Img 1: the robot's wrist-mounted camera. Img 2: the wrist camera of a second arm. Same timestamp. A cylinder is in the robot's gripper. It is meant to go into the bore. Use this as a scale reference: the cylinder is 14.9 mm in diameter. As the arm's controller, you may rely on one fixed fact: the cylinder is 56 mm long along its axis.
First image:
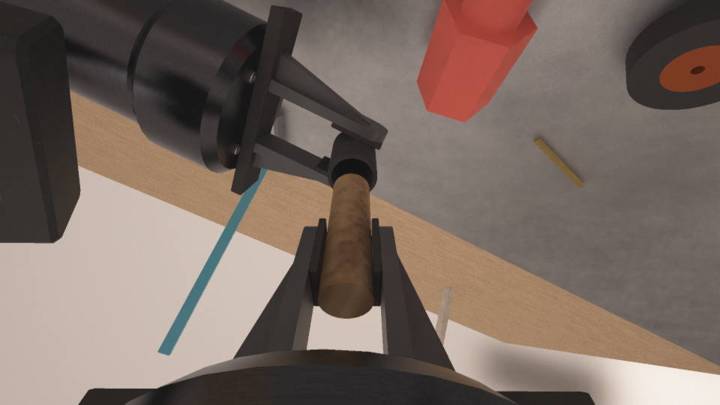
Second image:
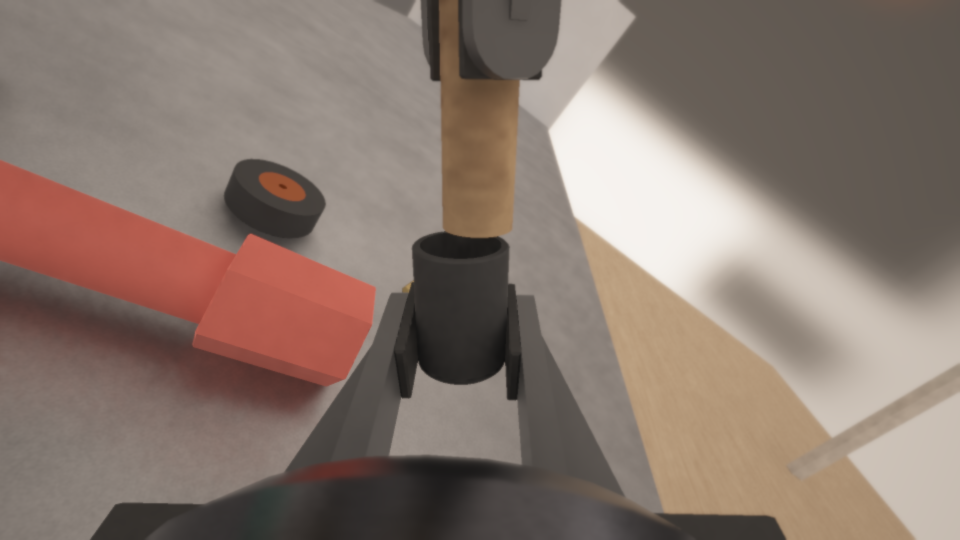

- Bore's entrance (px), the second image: (461,244)
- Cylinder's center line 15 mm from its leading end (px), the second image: (478,154)
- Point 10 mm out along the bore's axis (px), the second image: (460,197)
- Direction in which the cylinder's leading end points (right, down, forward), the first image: [0.00, -0.57, 0.82]
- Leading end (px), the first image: (351,189)
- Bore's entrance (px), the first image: (352,177)

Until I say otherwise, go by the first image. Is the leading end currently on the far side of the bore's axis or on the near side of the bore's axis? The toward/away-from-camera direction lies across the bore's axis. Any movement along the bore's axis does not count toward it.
Far side

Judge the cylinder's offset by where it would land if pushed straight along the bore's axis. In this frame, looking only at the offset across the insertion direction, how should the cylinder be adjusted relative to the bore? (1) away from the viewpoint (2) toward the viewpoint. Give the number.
2
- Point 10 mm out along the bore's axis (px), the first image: (351,190)
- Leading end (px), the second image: (477,226)
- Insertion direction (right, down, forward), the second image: [-0.01, 0.92, 0.39]

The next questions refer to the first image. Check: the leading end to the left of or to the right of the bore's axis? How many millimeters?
0.1 mm left
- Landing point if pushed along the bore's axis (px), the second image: (477,242)
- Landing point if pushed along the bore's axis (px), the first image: (351,185)
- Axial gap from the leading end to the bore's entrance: 3.6 mm
